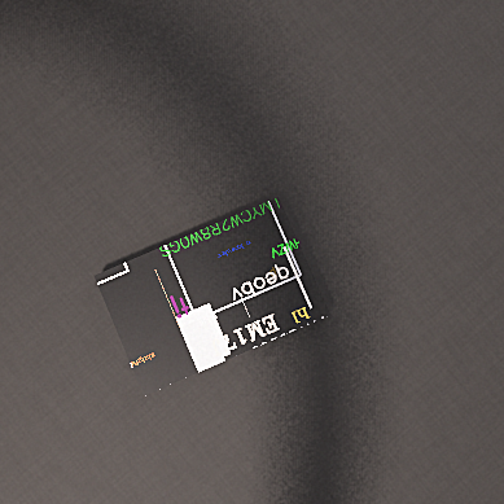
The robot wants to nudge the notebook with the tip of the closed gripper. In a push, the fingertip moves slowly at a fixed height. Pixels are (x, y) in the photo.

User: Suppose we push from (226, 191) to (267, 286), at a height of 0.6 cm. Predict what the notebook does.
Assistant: It slides, and turns clockwise by about 30° (seen from above).
